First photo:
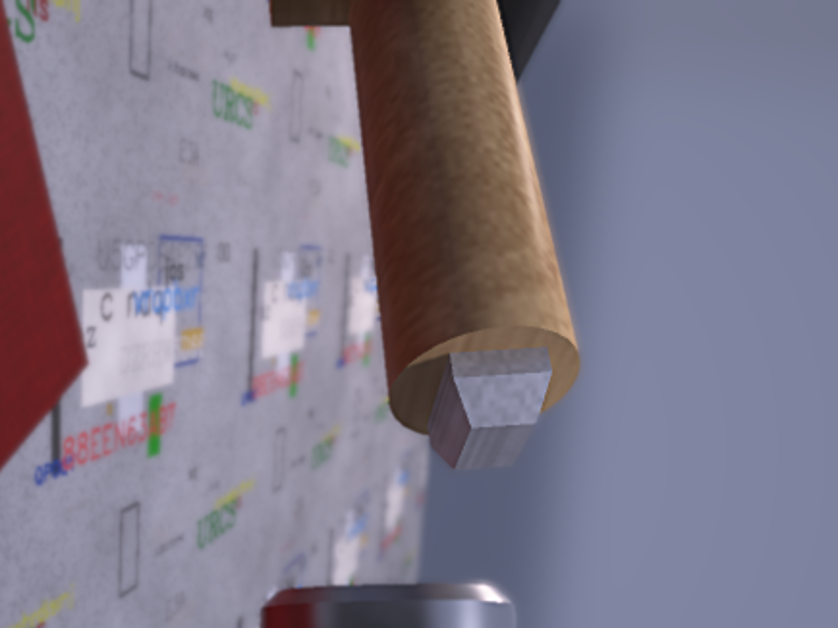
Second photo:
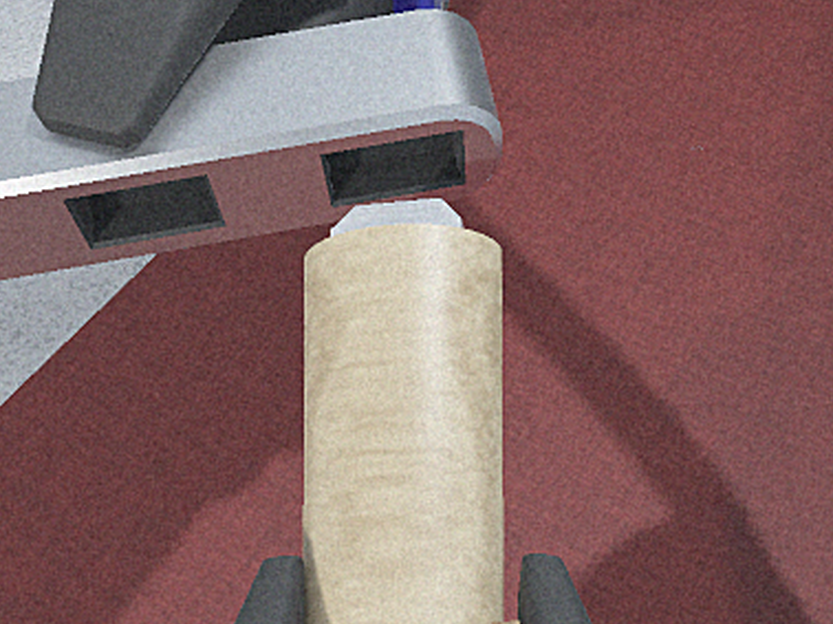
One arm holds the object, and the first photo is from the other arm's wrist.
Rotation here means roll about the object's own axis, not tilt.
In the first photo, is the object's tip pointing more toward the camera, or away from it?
Toward

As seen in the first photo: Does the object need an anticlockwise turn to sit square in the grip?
Yes
